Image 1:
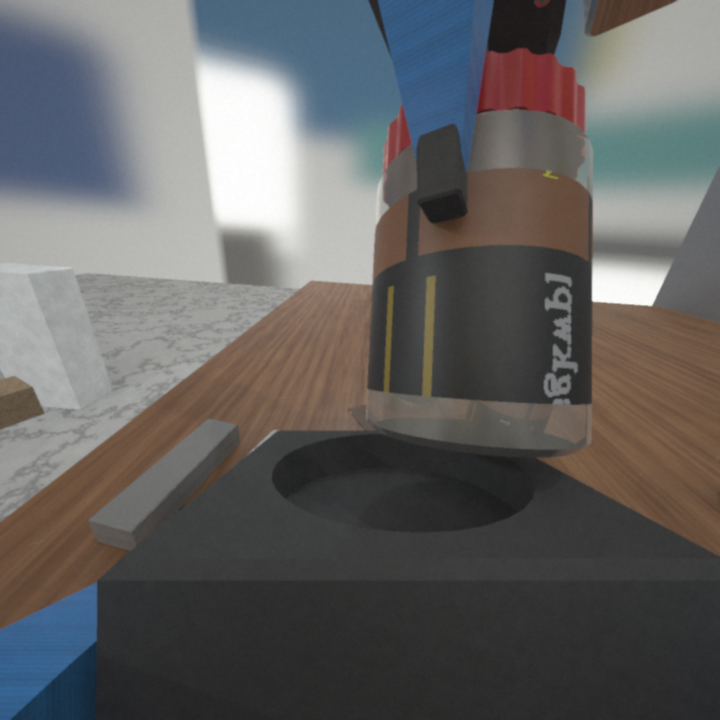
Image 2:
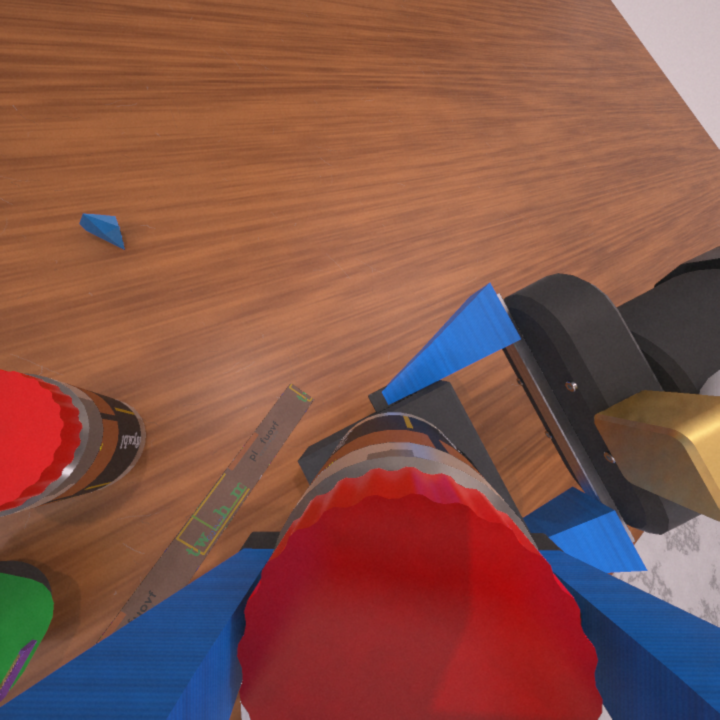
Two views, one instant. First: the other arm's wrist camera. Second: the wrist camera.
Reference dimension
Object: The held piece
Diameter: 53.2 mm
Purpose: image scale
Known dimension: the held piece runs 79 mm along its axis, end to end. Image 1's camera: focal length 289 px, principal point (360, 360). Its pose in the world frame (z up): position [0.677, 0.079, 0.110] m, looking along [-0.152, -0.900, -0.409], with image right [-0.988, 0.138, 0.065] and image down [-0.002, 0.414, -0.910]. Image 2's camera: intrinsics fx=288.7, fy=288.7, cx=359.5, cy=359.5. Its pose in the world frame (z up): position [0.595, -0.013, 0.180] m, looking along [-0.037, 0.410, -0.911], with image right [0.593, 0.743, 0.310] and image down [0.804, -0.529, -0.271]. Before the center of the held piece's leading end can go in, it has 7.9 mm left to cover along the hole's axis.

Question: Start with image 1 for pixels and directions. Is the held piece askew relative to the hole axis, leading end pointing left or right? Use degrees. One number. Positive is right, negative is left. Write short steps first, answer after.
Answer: Leading end at (464, 431)
50 mm back along its center line: (469, 249)
If it were straight, that would be at (463, 245)
The difference has a component of 7.5 px right
At about 3.88 px/mm, that's 7.5 / 3.88 = 1.9 mm
Its back end leans asin(1.9 / 50) = 2° that way, so its leading end points left
Answer: -2
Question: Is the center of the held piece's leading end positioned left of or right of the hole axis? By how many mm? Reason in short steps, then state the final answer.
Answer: Leading end at (464, 431), hole at (395, 462)
Gap along the axis ≈ 7.9 mm
Pushed straight in, it lands at (464, 460)
Its miss has a component of 68.9 px right
Scale that way ≈ 3.89 px/mm
Offset = 68.9 / 3.89 = 17.7 mm
Answer: right, 17.7 mm
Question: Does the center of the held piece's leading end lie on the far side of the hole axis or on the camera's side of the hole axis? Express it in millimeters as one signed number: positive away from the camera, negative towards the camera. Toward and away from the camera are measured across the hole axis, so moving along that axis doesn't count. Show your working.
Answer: Image 1: leading end at (464, 431), hole at (395, 462)
Image 2: leading end at (395, 476), hole at (416, 506)
Let g be the gap along the axis, d the offset away from image 1's camera, and s the offset to the right in image 1
s ≈ 17.7 mm
In image 1 it looks 8.7 mm out along the axis: 0.95 g + 0.32 d - 0.04 s = 8.7
In image 2 it looks -4.5 mm across the axis (right is positive): -1.0 d + 0.08 s = -4.5
Solving: g = 7.9 mm, d = 5.9 mm
Answer: 5.9
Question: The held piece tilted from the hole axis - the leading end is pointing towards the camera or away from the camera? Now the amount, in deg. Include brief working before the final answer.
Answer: If it were straight, the held piece would be seen about 77° from end-on
It's seen about 81° from end-on
Its back end leans 81 - 77 = 4° away from the camera, so its leading end points towards the camera
Answer: towards, 4°
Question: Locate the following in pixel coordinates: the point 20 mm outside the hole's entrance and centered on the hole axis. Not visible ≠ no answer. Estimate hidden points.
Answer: (395, 386)
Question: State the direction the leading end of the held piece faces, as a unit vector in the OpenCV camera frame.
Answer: [-0.05, 1.00, -0.05]
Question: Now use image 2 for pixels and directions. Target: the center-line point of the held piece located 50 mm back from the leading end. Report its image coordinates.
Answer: (400, 550)
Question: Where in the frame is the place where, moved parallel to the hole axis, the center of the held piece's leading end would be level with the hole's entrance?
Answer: (393, 469)
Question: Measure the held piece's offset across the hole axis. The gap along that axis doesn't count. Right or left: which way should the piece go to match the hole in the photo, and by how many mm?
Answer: Right, 5.2 mm
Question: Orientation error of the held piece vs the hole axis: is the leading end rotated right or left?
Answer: right
